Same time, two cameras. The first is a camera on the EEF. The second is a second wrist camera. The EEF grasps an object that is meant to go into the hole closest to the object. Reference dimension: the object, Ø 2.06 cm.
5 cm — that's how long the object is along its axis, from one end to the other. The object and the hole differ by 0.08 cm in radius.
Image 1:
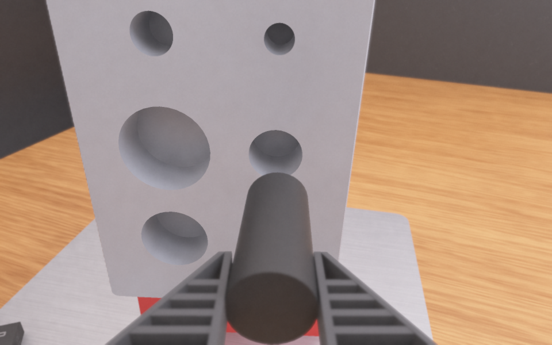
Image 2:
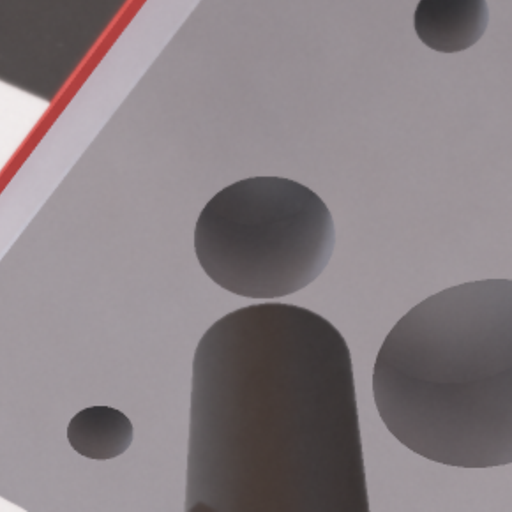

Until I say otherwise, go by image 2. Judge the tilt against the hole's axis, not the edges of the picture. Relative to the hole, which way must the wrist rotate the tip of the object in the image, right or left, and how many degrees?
Left, 2 degrees
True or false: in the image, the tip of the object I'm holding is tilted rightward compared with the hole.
True
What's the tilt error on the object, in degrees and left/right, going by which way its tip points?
2° right
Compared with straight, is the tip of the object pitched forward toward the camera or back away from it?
The tip is pitched forward toward the camera.
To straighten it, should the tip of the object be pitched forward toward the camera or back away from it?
The tip should be pitched back away from the camera.
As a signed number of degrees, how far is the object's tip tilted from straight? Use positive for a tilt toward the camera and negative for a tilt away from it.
+3°
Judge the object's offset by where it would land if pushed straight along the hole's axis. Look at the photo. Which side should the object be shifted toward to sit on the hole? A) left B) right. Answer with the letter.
B
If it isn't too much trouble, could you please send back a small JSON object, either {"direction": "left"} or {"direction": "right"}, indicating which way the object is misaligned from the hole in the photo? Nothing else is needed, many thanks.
{"direction": "left"}
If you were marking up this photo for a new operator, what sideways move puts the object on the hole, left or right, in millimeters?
Right, 0.7 mm
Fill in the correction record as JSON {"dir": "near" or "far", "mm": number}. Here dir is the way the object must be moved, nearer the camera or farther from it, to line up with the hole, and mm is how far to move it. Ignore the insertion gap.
{"dir": "far", "mm": 1.8}
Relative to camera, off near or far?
Near
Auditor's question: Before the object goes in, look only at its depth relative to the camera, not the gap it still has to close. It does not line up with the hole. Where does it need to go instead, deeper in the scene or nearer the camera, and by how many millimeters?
Deeper in the scene, 1.8 mm
